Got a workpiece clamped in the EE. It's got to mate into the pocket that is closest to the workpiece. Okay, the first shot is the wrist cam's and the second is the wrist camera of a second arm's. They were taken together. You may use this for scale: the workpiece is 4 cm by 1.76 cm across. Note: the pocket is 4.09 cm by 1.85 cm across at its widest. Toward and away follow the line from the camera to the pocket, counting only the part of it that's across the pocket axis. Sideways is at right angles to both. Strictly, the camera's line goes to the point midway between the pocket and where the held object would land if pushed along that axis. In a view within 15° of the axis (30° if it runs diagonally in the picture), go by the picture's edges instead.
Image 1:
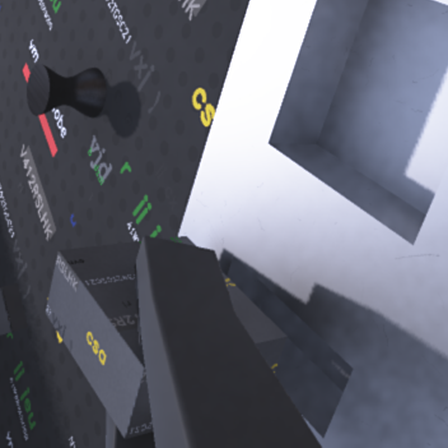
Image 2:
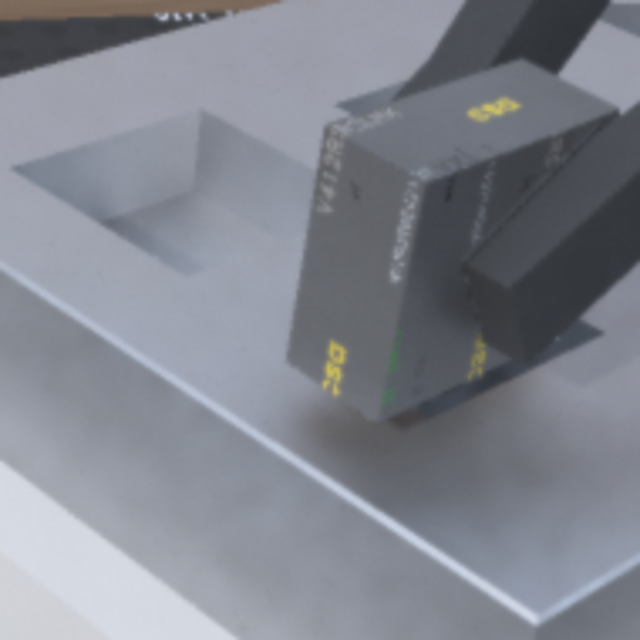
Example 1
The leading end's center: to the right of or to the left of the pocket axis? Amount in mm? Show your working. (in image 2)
Leading end at x=427, y=348, pocket at x=473, y=347
Gap along the axis ≈ 5.0 mm
Pushed straight in, it lands at x=421, y=378
Its miss has a component of 45.0 px to the left
Scale that way ≈ 6.89 px/mm
Offset = 45.0 / 6.89 = 6.5 mm
Answer: left, 6.5 mm

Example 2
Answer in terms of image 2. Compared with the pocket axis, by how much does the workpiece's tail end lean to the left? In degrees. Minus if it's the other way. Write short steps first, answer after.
Leading end at x=427, y=348
30 mm back along its center line: x=467, y=162
If it were straight, that would be at x=461, y=158
The difference has a component of 6.7 px to the right
At about 7.49 px/mm, that's 6.7 / 7.49 = 0.9 mm
Its tail end leans asin(0.9 / 30) = 2° that way, so its leading end points to the left
Answer: -2

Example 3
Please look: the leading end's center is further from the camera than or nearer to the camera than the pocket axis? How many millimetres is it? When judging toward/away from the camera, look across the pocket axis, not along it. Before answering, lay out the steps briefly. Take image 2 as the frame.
Image 2: leading end at x=427, y=348, pocket at x=473, y=347
Image 1: leading end at x=223, y=312, pocket at x=275, y=340
Let g be the gap along the axis, d the offset away from image 2's camera, and s the offset to the right in image 2
s ≈ -6.5 mm
In image 2 it looks -1.4 mm out along the axis: 0.86 g + 0.5 d + 0.01 s = -1.4
In image 1 it looks 10.6 mm out along the axis: 0.74 g - 0.66 d + 0.12 s = 10.6
Solving: g = 5.1 mm, d = -11.5 mm
Answer: nearer, 11.5 mm
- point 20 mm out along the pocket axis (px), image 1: x=207, y=352
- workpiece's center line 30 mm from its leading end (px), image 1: x=116, y=332
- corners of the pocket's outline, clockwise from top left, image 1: x=233, y=255, x=353, y=368, x=323, y=438, x=212, y=317
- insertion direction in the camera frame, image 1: [0.85, 0.04, 0.53]
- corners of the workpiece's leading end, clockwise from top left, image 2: x=285, y=362, x=471, y=281, x=562, y=335, x=377, y=424
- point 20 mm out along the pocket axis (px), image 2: x=496, y=227
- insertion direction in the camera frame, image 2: [-0.09, 0.83, 0.55]
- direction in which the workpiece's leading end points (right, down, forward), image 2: [-0.12, 0.81, 0.57]
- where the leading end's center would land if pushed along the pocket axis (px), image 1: x=238, y=309
